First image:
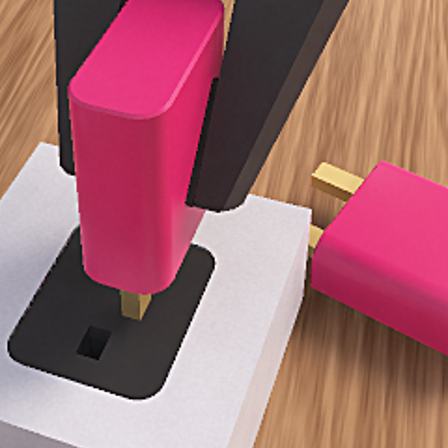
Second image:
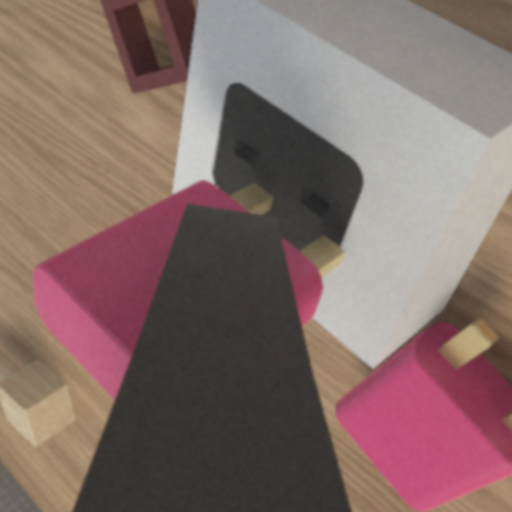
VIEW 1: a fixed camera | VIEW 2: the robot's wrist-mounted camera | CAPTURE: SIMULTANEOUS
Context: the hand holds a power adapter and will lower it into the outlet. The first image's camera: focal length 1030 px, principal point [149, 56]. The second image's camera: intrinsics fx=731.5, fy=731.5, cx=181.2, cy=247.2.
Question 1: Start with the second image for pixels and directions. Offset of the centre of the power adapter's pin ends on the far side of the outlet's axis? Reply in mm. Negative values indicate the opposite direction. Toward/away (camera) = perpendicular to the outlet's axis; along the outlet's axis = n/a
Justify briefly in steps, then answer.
The second image: tip at [297, 221], outlet at [279, 177]
The first image: tip at [156, 269], outlet at [115, 301]
Let g be the gap along the axis, d the offset away from the second image's camera, and s the offset downward in the second image
s ≈ 11.0 mm
In the second image it looks 1.2 mm out along the axis: 0.75 g + 0.66 d - 0.03 s = 1.2
In the first image it looks 6.1 mm out along the axis: 0.64 g - 0.65 d + 0.41 s = 6.1
Solving: g = 2.2 mm, d = -0.2 mm
Answer: -0.2

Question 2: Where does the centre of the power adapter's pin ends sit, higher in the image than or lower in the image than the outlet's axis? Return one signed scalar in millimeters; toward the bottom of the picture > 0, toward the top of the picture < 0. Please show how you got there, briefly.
Tip at [297, 221], outlet at [279, 177]
Gap along the axis ≈ 2.2 mm
Pushed straight in, it lands at [303, 217]
Its miss has a component of 46.9 px toward the bottom of the picture
Scale that way ≈ 4.28 px/mm
Offset = 46.9 / 4.28 = 11.0 mm
Answer: 11.0

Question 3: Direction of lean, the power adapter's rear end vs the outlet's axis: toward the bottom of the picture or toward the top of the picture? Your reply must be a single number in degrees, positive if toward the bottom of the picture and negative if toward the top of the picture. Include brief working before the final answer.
Tip at [297, 221]
50 mm back along its center line: [130, 324]
If it were straight, that would be at [130, 323]
The difference has a component of 0.2 px toward the bottom of the picture
At about 5.11 px/mm, that's 0.2 / 5.11 = 0.0 mm
Its rear end leans asin(0.0 / 50) = 0° that way
Answer: 0

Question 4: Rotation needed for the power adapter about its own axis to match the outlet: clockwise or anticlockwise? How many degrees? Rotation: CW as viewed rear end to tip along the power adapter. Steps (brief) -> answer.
Across its tip, its midline runs from [254, 188] to [344, 256]
Matched to the outlet, that would run from [254, 188] to [344, 256]
So it's rolled about 0°
Answer: 0°

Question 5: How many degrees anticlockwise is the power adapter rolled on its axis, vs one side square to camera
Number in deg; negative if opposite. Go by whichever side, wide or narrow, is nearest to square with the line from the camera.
30
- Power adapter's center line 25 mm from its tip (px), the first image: [153, 184]
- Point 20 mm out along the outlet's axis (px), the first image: [110, 235]
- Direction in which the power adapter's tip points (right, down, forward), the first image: [0.02, 0.80, 0.60]
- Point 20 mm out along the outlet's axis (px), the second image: [218, 211]
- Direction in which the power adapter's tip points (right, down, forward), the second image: [0.74, -0.42, 0.53]
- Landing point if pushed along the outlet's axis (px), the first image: [156, 275]

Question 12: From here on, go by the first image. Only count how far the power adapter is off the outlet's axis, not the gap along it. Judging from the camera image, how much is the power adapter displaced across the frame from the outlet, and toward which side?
8.9 mm toward the right
